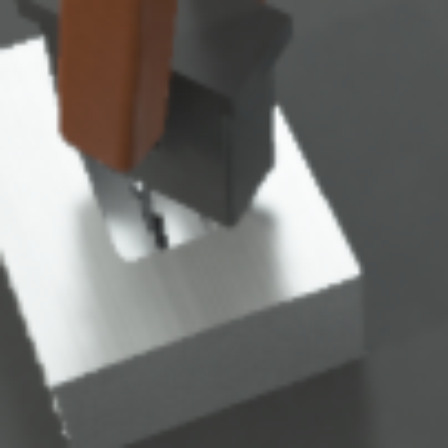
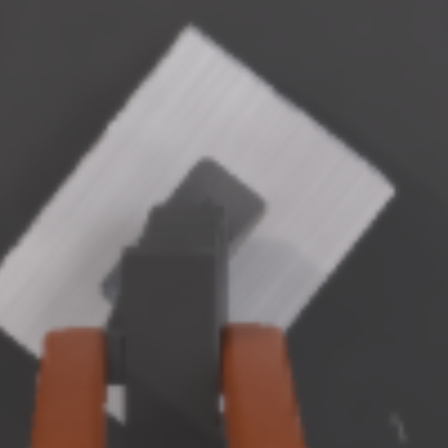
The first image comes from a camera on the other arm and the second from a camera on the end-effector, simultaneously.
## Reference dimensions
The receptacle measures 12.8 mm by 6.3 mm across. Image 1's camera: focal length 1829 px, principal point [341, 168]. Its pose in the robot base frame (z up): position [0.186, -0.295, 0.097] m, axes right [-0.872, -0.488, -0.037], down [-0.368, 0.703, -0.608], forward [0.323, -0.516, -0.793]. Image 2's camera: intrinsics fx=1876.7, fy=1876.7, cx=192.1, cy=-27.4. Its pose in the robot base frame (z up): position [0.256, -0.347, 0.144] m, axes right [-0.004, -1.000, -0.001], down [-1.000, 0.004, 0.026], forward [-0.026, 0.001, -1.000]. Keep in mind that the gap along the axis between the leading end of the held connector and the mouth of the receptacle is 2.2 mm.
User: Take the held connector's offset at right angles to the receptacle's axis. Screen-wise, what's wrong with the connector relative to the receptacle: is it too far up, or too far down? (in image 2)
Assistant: It's too far down on the screen.
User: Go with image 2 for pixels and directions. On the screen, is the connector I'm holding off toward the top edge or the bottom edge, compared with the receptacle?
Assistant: bottom
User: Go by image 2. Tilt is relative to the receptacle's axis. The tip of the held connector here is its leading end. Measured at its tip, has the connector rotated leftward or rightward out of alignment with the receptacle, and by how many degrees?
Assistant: Rightward, 5°
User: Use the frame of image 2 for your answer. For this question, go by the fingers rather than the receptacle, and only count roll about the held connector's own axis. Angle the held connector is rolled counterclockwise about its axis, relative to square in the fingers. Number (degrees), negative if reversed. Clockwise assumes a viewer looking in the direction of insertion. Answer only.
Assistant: 0
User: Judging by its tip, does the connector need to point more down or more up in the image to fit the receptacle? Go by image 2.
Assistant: down
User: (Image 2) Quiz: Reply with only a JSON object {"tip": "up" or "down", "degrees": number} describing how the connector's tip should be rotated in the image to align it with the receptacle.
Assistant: {"tip": "down", "degrees": 6}
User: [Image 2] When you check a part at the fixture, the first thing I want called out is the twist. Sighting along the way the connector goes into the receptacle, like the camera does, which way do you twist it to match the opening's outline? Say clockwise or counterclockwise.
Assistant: clockwise
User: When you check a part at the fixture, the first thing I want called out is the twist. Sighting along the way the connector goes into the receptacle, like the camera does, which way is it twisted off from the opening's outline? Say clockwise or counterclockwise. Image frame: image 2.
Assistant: counterclockwise
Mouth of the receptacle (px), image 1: [138, 167]
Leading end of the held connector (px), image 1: [170, 154]
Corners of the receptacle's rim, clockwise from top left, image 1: [59, 110], [153, 79], [222, 228], [122, 263]
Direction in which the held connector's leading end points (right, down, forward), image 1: [-0.02, 0.51, 0.86]
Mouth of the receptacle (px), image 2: [183, 248]
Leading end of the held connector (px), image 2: [190, 286]
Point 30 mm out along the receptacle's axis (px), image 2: [180, 341]
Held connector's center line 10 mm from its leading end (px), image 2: [177, 331]
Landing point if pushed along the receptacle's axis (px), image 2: [190, 280]
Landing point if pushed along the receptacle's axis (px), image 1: [174, 176]
